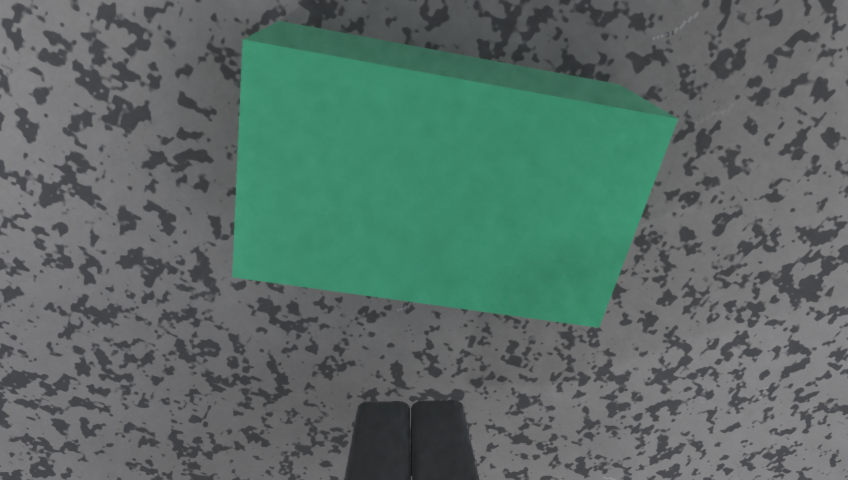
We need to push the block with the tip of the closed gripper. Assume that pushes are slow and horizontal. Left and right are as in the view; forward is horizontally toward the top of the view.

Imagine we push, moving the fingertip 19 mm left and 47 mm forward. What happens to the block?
It slides, and turns clockwise by about 30° (seen from above).

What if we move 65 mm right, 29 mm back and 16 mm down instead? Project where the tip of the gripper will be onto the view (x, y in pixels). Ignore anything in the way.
(678, 472)
